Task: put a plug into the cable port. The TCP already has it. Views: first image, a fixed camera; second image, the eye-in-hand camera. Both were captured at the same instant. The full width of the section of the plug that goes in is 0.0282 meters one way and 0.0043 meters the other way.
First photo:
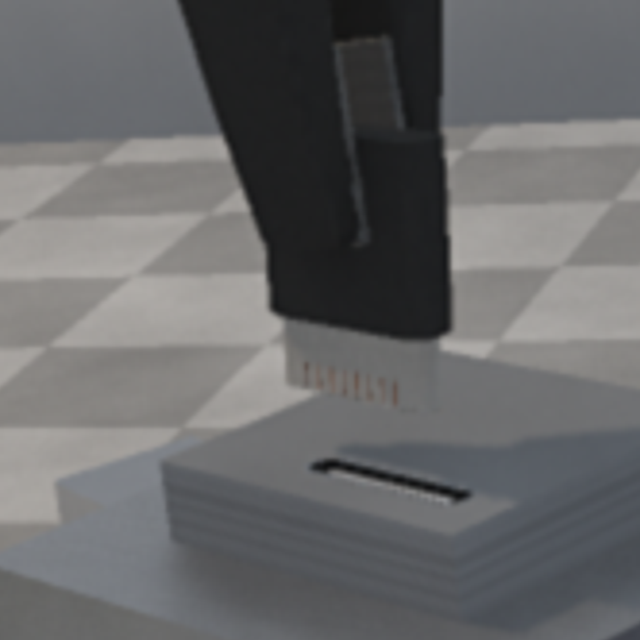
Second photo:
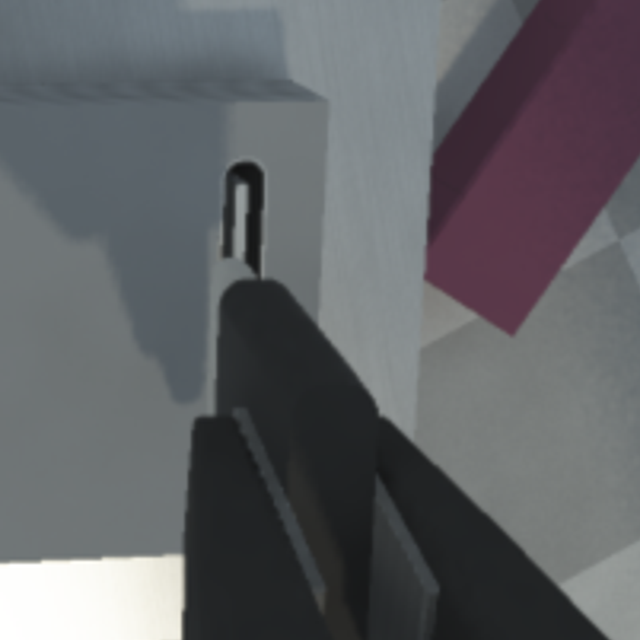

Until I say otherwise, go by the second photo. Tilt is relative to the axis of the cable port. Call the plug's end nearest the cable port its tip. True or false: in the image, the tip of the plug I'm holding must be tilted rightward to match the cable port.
False

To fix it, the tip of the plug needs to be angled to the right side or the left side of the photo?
It needs to be angled to the left side.

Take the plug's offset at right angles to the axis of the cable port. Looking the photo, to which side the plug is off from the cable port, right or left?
Left

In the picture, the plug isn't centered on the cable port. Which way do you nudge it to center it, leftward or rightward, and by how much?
Rightward, 4.8 mm

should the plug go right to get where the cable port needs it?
yes

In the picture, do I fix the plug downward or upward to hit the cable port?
Fix it upward in the picture.
